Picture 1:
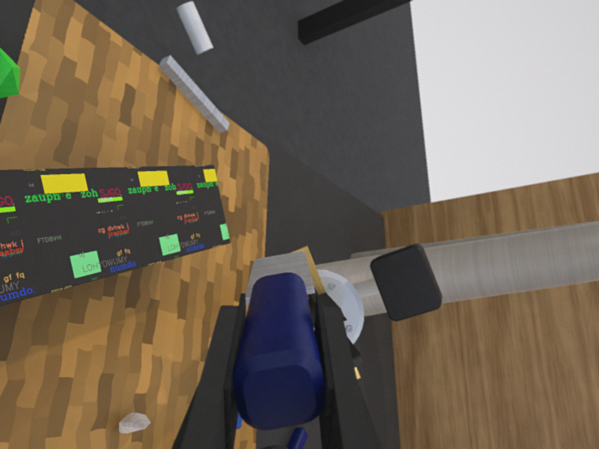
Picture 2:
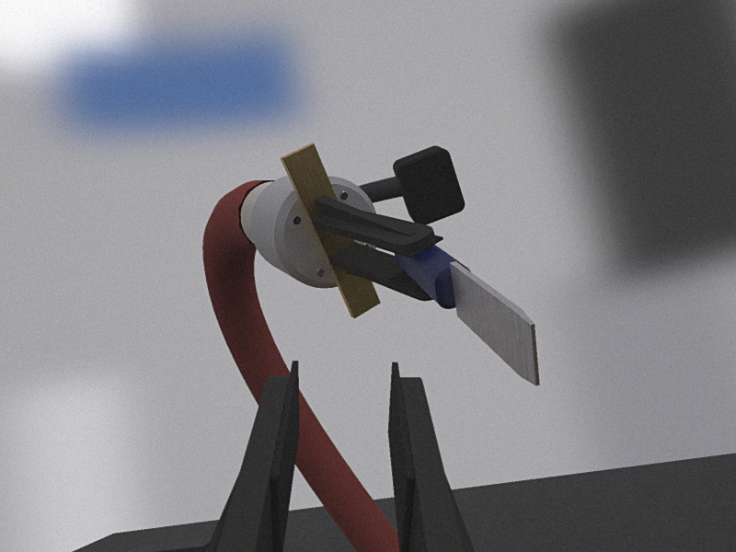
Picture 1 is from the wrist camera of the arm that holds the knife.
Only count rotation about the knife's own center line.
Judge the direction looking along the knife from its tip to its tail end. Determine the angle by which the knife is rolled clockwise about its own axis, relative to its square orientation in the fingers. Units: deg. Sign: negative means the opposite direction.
10.9
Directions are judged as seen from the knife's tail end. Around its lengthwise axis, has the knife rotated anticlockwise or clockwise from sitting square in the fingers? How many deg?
10.9 degrees anticlockwise
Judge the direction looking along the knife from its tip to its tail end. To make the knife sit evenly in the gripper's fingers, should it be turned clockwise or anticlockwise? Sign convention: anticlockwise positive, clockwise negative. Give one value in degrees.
10.9
